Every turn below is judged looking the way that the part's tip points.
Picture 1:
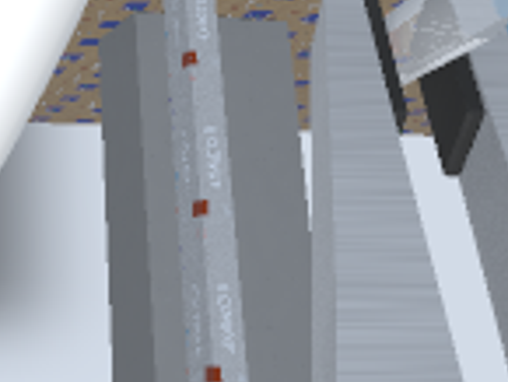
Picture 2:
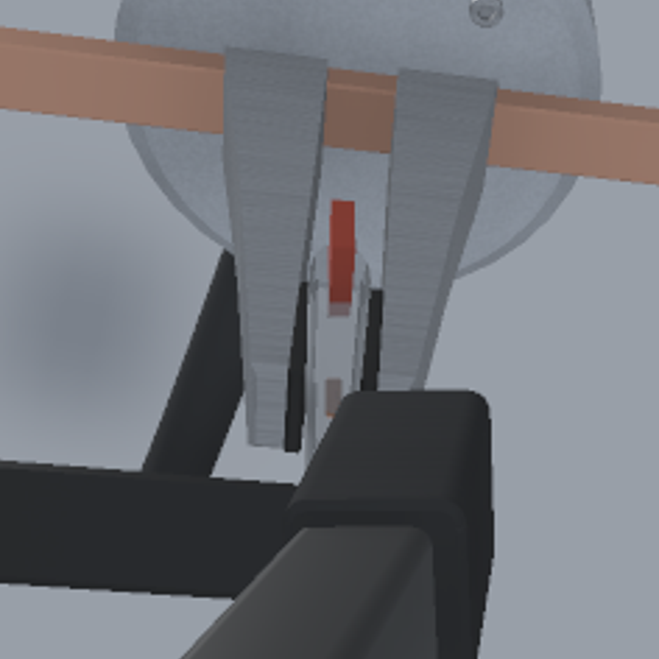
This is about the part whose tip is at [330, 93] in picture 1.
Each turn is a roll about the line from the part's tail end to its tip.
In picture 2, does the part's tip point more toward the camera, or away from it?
Toward
